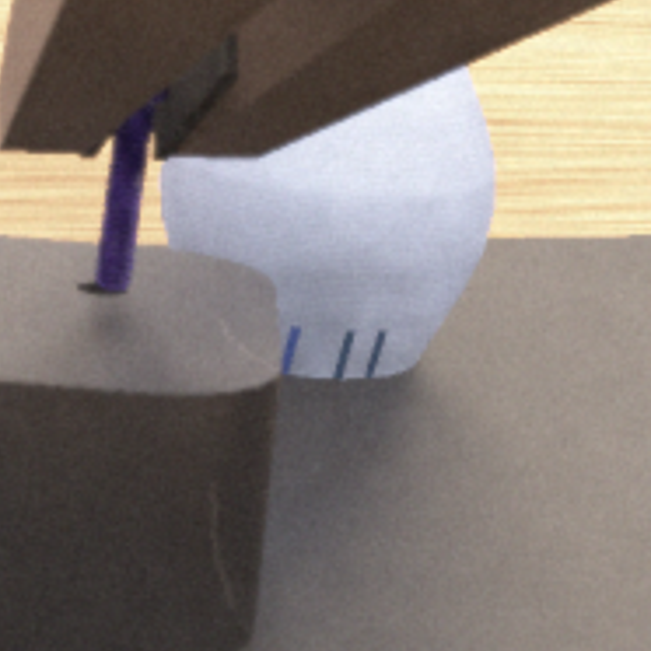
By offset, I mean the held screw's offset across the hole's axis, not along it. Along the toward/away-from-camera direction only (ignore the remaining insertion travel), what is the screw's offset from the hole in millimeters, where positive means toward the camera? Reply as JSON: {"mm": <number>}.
{"mm": 2.7}

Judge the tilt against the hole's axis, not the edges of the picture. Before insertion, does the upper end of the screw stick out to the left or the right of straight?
right

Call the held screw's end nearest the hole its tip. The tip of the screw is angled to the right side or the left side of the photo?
It is angled to the left side.

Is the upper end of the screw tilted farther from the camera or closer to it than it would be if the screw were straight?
closer

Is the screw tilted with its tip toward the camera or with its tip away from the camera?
It's tilted 11° with its tip away from the camera.

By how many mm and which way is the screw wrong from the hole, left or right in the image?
0.7 mm right

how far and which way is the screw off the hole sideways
0.7 mm right

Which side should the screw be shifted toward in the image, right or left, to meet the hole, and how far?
Left, 0.7 mm
